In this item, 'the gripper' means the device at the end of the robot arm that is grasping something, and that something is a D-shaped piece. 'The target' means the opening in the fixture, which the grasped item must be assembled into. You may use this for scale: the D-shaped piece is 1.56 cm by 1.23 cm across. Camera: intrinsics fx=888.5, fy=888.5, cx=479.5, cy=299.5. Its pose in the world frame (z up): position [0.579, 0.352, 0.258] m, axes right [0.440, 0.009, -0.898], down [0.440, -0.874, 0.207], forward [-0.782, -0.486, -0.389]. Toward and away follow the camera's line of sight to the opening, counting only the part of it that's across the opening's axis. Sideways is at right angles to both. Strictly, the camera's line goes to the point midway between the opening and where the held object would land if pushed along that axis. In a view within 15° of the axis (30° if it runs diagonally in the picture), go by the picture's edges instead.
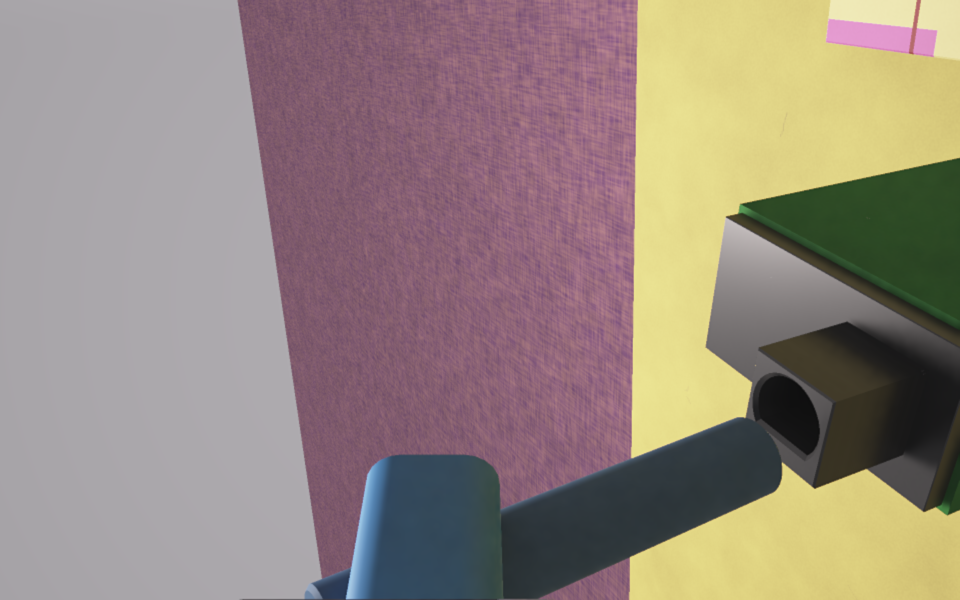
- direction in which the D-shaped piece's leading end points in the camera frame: [0.87, -0.23, 0.44]
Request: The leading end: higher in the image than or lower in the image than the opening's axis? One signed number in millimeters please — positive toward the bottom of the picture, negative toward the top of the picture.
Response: 5
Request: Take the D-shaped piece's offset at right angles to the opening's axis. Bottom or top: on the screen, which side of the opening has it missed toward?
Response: bottom
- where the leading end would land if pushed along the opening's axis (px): [802, 437]
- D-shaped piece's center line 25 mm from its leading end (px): [652, 497]
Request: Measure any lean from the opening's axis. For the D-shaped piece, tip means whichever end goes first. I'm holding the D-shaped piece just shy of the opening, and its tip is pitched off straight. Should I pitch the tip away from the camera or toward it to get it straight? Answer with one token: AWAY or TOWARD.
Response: TOWARD
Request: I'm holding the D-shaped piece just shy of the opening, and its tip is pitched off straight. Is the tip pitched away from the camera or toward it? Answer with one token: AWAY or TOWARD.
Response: AWAY
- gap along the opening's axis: 12 mm
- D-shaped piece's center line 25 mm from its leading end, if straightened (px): [647, 492]
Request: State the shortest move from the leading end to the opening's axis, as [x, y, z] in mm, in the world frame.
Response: [-5.4, 1.3, 0.0]
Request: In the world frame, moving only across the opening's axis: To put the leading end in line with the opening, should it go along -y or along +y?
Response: +y
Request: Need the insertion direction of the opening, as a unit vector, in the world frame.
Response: [0.00, 0.00, -1.00]
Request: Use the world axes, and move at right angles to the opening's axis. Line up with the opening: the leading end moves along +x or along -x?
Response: -x
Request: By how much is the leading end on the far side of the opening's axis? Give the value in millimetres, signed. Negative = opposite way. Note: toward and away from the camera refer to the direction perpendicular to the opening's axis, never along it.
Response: -3
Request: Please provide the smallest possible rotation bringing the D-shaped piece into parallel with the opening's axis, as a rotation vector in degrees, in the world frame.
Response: [0, -4, 0]
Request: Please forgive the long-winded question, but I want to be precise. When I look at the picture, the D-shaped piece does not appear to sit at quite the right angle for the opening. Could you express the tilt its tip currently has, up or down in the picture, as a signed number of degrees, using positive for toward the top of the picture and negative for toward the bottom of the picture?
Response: +3°
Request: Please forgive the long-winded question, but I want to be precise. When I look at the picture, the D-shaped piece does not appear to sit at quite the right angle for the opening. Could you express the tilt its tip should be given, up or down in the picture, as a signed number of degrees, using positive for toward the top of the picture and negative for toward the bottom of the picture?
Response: -3°
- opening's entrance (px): [784, 417]
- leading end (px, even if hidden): [754, 454]
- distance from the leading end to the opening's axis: 6 mm
